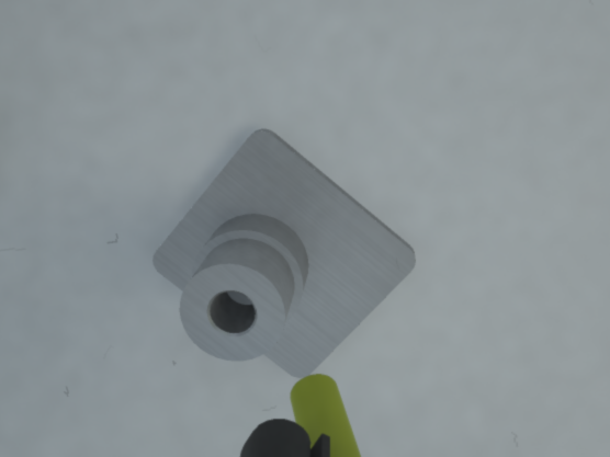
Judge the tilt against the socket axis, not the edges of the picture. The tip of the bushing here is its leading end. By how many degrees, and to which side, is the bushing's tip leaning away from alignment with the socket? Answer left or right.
20 degrees, left
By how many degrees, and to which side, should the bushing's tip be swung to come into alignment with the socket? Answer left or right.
20 degrees, right
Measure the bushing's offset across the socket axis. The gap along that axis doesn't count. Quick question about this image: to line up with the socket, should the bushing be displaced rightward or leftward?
It should be displaced leftward.
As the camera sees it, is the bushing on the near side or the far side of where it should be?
the far side
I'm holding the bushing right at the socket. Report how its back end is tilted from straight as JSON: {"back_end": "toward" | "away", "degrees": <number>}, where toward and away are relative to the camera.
{"back_end": "away", "degrees": 5}
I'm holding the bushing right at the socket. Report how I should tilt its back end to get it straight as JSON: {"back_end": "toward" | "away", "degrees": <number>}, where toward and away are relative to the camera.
{"back_end": "toward", "degrees": 5}
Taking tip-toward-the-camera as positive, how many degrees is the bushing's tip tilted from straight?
5 degrees
